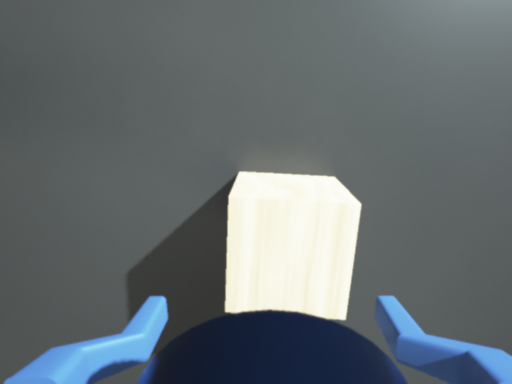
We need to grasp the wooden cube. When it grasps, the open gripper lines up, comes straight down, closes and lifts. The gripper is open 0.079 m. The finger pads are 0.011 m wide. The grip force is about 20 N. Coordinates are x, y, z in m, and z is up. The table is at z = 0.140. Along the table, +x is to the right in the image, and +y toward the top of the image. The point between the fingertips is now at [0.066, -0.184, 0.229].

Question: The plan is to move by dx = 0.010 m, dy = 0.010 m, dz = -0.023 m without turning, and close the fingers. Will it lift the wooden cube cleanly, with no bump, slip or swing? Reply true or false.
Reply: false

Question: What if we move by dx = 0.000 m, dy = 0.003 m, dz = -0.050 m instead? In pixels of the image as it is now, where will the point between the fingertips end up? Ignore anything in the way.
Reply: [268, 246]

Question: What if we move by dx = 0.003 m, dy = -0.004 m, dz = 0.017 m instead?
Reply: [279, 351]

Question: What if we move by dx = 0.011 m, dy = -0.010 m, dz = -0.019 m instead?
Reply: [294, 302]

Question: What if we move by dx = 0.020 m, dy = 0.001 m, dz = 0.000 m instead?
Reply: [324, 307]
